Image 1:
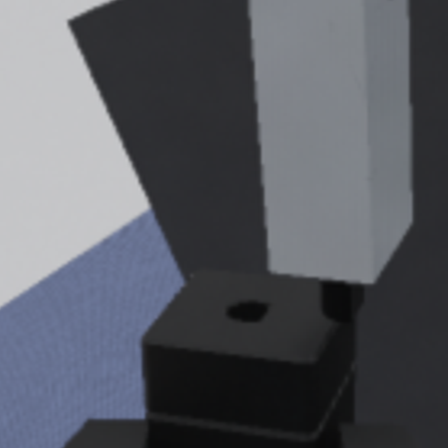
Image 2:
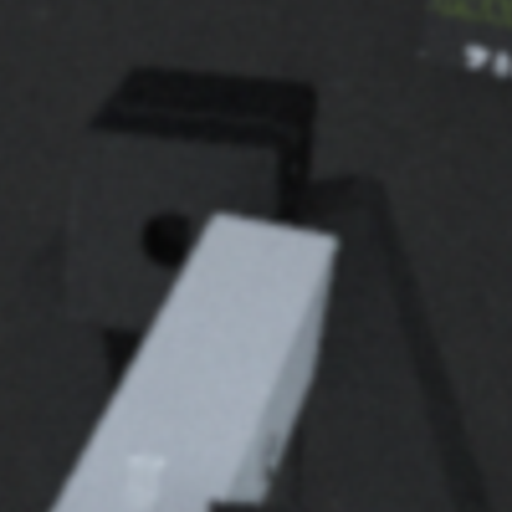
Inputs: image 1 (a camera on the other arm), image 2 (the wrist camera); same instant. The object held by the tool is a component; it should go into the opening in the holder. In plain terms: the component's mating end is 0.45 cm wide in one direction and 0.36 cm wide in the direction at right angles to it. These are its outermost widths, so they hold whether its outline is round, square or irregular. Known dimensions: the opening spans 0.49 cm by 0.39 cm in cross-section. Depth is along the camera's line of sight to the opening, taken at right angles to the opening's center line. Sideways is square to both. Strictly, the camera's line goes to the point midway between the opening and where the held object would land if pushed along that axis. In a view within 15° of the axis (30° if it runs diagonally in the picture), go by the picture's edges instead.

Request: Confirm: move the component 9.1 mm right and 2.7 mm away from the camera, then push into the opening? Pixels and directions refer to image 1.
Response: No. That move goes the wrong way. Swing the component's tail end 3.4 deg right and 4.8 deg away from the camera, pivoting on its leading end. Roll it 4.4 deg counterclockwise, as seen from its tail end. Move the component 9.1 mm left and 2.7 mm away from the camera. Then push it straight in.
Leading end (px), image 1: (345, 310)
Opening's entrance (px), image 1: (251, 310)
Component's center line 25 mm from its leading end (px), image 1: (333, 62)
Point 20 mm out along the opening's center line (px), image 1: (248, 113)
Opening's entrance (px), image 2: (170, 241)
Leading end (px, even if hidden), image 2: (280, 260)
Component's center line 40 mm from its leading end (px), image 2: (174, 486)
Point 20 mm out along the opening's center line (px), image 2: (123, 318)
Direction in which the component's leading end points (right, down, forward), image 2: [0.31, -0.46, 0.83]
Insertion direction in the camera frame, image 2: [0.28, -0.38, 0.88]
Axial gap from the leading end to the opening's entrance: 1.2 mm
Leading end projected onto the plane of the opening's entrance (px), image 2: (282, 256)
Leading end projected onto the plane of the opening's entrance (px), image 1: (345, 322)
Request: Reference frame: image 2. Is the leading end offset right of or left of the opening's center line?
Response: Right
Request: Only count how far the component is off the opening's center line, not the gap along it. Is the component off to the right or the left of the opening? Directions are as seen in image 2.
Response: It's off to the right.
